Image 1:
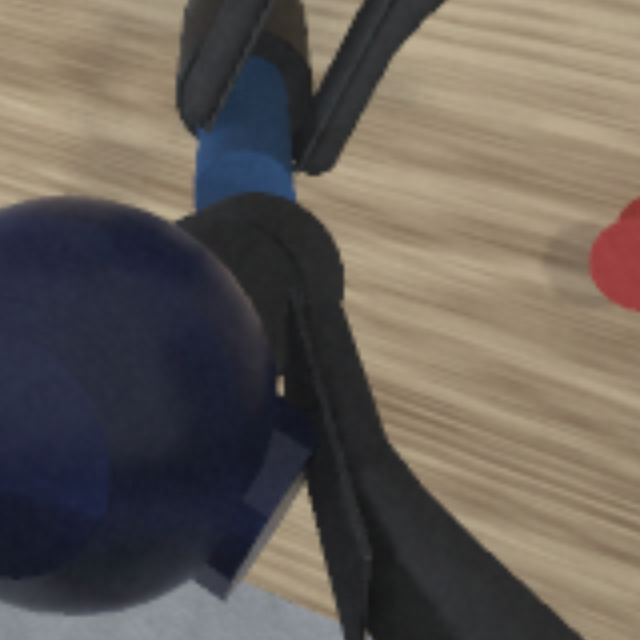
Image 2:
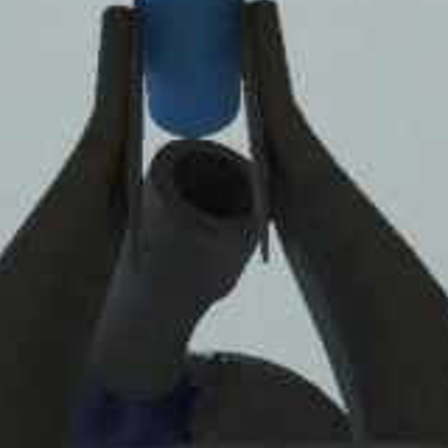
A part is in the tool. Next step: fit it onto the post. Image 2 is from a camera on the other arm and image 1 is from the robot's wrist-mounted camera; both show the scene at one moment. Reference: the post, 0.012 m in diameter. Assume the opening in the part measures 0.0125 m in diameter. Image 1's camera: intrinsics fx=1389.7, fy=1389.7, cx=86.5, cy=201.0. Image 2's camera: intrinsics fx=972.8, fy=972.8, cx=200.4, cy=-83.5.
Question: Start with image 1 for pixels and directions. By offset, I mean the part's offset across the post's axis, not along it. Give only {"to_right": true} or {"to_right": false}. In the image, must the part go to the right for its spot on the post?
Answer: {"to_right": false}
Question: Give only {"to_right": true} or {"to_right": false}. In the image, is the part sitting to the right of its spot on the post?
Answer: {"to_right": true}
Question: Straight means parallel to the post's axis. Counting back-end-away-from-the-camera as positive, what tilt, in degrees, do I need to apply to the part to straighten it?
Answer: 16.1 degrees
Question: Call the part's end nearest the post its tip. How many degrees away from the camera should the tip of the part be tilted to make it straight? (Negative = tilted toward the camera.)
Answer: -16.1°
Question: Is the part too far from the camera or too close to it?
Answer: Too far from the camera, by 1.7 mm.
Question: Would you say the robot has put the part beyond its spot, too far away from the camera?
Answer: Yes
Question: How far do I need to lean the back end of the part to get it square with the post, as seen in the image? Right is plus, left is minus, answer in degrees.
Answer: 17.4°
